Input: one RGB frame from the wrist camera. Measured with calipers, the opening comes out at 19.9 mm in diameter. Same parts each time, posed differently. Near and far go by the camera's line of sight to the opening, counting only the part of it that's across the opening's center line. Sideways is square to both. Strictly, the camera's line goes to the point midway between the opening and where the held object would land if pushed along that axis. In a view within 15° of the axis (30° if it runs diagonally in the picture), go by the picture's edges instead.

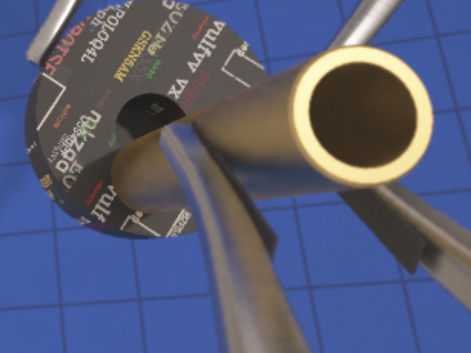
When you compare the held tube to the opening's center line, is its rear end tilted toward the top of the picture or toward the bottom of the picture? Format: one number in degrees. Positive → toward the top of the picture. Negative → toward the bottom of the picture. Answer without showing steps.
-1
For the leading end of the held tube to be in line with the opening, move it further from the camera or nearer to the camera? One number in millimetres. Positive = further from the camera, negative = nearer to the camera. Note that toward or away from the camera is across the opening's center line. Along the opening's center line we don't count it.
+8.8
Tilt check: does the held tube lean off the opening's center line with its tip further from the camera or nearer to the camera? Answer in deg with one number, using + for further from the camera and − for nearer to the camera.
+1
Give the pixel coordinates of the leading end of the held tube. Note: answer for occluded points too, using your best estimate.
[148, 175]
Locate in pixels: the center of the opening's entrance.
[152, 129]

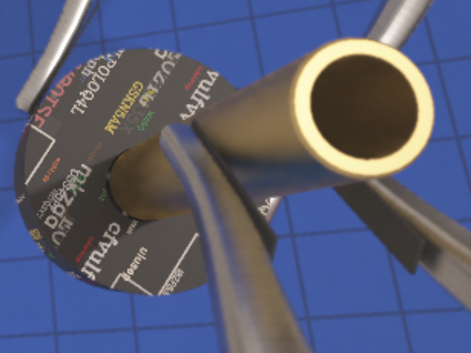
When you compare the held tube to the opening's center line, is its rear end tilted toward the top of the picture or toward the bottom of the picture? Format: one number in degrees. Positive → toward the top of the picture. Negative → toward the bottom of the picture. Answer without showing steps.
0
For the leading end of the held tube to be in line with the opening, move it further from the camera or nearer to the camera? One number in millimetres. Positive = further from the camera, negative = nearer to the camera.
0.0
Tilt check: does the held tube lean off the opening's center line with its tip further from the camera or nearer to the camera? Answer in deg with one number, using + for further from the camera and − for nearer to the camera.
0
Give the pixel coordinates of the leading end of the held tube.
[147, 182]
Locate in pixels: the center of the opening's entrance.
[144, 183]

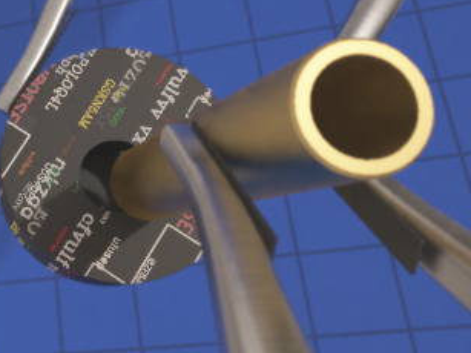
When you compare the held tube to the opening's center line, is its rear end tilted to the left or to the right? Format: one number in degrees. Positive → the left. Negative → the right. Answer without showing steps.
-2
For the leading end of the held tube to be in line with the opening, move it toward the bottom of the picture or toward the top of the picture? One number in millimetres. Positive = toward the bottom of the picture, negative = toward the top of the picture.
-3.4
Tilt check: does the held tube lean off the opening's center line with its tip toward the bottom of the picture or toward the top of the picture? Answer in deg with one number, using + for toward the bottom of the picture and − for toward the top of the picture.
-3
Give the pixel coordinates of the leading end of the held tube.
[147, 182]
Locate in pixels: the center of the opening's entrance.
[116, 176]

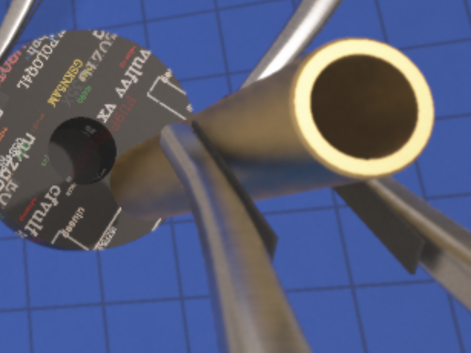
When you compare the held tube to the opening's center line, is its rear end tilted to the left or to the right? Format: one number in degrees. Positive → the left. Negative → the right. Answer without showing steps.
0
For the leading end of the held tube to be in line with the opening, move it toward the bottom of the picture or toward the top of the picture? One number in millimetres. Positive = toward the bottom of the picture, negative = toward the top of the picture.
-11.8
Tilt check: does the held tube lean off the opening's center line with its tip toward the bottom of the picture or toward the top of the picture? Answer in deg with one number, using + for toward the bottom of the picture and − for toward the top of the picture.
0
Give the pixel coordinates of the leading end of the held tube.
[147, 182]
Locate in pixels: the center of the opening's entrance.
[82, 150]

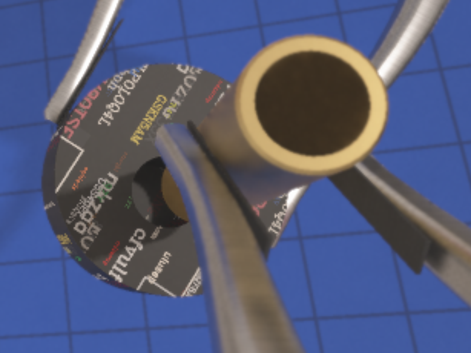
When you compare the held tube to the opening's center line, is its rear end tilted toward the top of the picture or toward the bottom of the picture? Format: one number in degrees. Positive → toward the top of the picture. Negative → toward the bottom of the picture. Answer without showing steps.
+4
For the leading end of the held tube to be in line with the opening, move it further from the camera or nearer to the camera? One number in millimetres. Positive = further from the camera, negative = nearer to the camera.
-3.0
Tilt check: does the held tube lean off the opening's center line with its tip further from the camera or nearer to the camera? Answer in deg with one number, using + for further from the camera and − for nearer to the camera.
+10
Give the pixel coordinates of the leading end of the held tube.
[200, 186]
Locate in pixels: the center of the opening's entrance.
[167, 191]

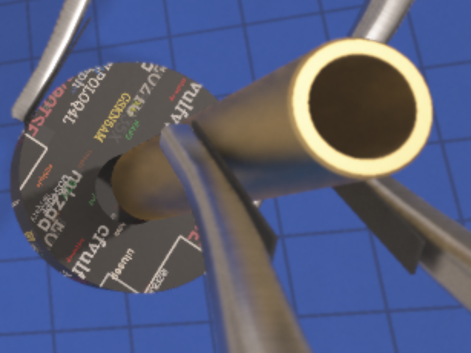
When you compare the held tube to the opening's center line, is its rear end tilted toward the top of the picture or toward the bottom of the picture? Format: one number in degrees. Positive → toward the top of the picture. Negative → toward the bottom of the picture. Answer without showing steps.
0
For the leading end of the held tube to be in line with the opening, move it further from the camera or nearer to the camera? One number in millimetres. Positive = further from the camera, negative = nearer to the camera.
0.0
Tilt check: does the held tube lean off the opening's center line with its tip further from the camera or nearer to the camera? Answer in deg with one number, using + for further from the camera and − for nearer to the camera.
0
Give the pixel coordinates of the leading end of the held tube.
[149, 182]
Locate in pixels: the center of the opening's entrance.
[131, 188]

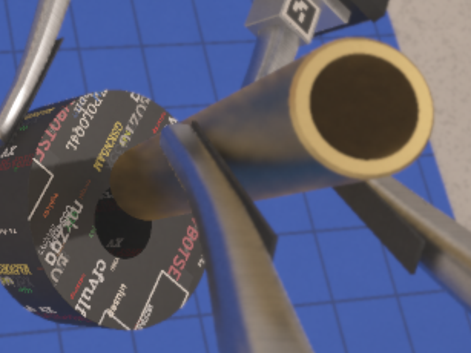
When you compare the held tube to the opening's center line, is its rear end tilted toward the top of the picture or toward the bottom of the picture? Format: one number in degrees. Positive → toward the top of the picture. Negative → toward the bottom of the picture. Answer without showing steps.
+3
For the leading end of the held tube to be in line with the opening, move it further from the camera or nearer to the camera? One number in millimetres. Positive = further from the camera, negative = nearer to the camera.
+1.5
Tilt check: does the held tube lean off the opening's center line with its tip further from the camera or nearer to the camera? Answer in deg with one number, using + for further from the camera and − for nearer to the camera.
+27
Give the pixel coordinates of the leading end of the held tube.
[147, 182]
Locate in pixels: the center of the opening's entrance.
[123, 221]
